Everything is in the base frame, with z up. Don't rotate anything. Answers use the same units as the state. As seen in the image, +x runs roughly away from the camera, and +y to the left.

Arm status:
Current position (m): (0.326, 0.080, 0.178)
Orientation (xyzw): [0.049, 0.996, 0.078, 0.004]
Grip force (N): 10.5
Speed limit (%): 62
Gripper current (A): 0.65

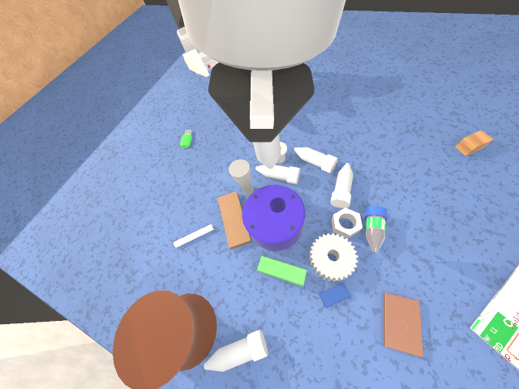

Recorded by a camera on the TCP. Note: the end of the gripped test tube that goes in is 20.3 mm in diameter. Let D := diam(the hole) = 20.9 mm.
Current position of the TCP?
(0.326, 0.080, 0.178)
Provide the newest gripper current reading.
0.65 A
